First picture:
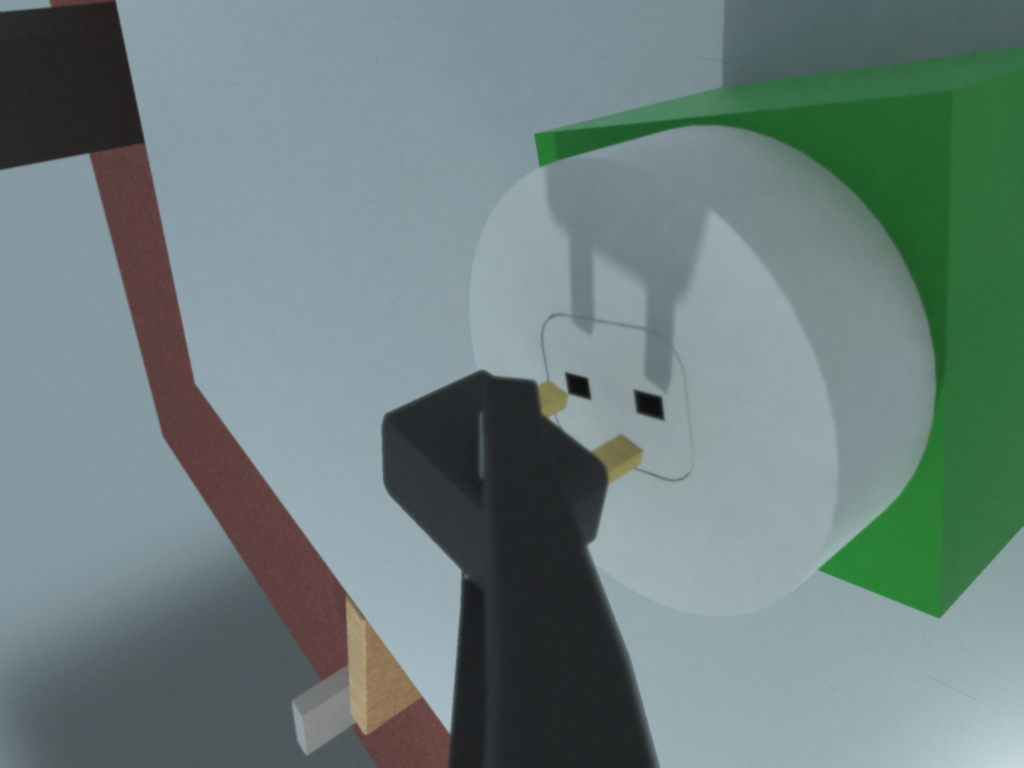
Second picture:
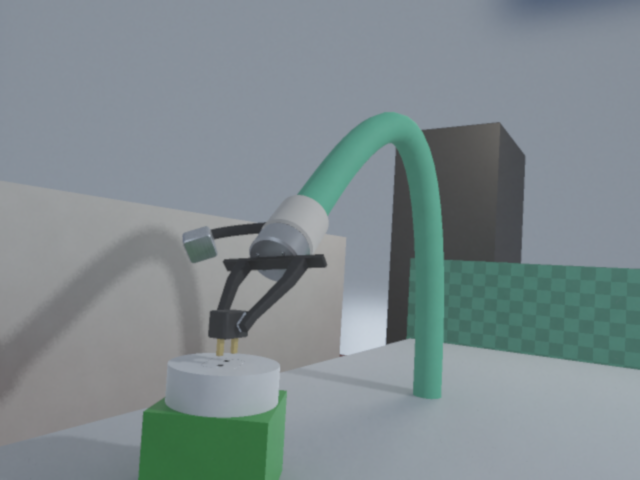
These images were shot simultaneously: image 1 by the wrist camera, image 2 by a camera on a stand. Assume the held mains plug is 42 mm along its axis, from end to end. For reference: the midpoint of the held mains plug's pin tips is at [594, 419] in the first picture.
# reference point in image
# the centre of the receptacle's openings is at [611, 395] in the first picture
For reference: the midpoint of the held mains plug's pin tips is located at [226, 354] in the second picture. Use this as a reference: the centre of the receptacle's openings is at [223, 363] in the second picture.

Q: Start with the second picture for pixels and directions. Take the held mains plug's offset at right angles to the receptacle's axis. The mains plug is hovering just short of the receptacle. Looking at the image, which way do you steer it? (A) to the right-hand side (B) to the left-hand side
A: B
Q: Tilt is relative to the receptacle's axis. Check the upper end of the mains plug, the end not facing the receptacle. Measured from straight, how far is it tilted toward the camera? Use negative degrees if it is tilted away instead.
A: -2°
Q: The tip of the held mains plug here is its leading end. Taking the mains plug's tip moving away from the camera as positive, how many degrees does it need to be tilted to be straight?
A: 2°
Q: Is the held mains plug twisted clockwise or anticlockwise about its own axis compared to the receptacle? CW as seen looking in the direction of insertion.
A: Clockwise
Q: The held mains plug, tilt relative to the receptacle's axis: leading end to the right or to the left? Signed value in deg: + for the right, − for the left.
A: 0
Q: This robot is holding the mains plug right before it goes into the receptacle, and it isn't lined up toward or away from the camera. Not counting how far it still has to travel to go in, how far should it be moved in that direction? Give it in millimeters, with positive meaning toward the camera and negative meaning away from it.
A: +1.3 mm
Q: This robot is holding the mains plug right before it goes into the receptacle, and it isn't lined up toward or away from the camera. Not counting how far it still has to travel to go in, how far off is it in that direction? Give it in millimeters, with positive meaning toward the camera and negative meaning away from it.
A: -1.3 mm
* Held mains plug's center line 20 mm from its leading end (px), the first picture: [526, 458]
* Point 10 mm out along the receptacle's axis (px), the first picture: [579, 412]
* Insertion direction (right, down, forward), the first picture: [0.77, -0.36, 0.53]
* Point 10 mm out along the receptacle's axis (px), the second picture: [224, 352]
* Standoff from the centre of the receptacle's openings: 7.9 mm
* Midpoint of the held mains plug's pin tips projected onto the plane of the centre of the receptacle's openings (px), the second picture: [226, 362]
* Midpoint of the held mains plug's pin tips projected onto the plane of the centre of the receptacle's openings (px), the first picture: [619, 405]
